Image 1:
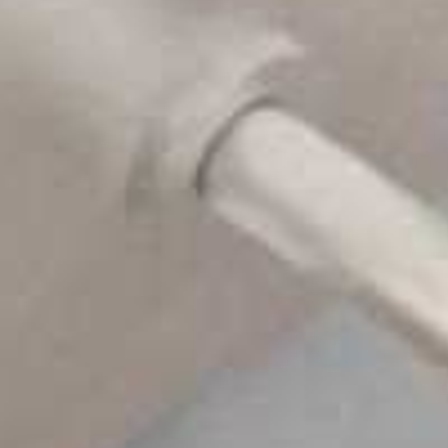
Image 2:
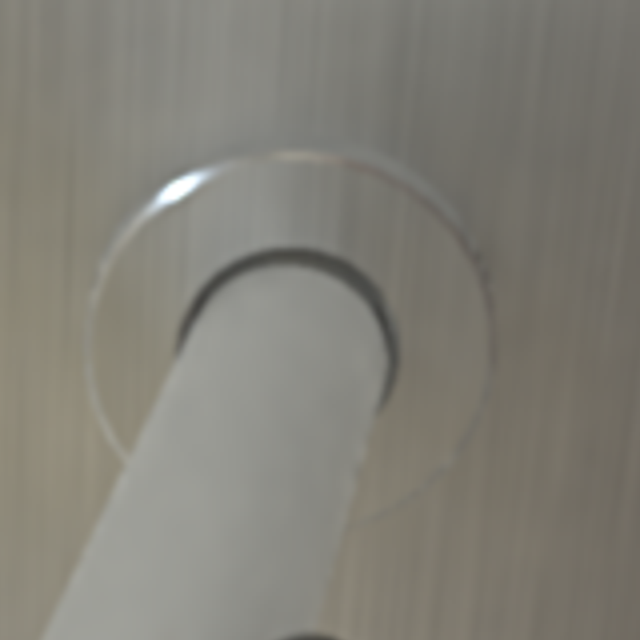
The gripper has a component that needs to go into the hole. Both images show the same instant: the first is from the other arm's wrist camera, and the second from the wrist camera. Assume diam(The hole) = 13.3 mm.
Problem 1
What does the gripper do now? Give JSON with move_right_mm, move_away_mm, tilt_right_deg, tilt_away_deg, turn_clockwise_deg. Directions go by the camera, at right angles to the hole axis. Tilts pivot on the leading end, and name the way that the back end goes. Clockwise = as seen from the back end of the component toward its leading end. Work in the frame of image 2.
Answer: {"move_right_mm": 0.0, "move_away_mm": 0.0, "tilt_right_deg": 8, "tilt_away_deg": -2, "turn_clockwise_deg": 0}
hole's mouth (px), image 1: [240, 153]
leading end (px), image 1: [247, 158]
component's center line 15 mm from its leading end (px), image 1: [343, 224]
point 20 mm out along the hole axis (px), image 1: [373, 256]
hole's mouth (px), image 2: [287, 354]
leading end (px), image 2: [287, 359]
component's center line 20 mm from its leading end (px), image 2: [237, 490]
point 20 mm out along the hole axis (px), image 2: [284, 476]
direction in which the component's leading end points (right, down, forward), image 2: [0.26, -0.48, 0.84]
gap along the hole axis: 1.0 mm
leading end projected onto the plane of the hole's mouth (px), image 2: [287, 354]
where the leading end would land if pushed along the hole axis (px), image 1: [240, 153]
